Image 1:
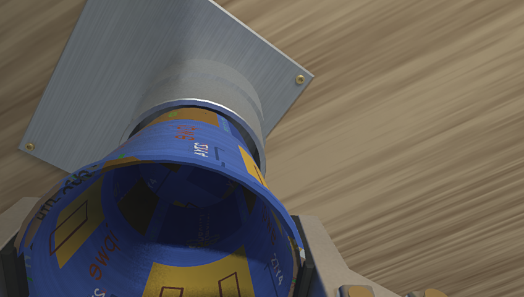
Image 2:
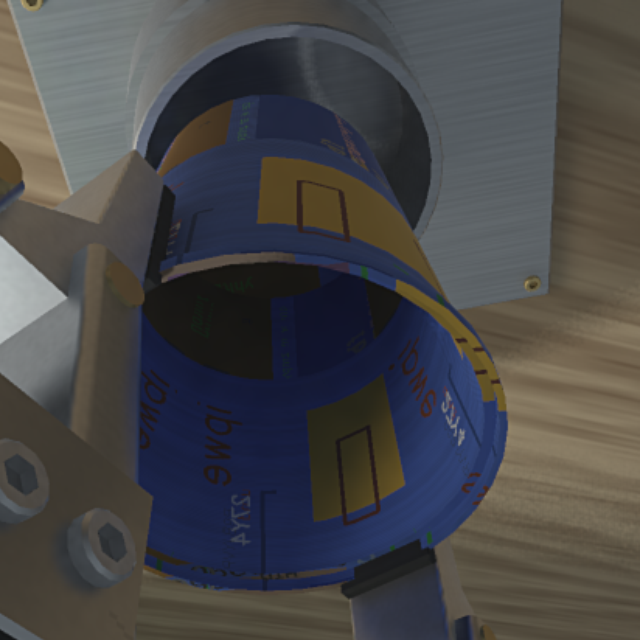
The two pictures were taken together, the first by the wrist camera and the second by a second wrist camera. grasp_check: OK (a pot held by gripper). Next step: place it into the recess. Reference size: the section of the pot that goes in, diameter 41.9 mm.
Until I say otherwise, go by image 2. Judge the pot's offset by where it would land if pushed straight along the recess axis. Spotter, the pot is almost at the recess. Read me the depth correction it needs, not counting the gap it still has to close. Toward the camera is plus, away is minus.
+2.0 mm
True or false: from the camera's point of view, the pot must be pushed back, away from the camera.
False
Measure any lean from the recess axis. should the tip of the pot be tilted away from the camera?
yes
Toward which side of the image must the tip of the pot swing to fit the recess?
Left
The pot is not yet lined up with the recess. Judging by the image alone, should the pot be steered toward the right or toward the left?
Toward the right
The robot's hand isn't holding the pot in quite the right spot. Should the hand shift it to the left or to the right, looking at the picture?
It should shift it to the right.
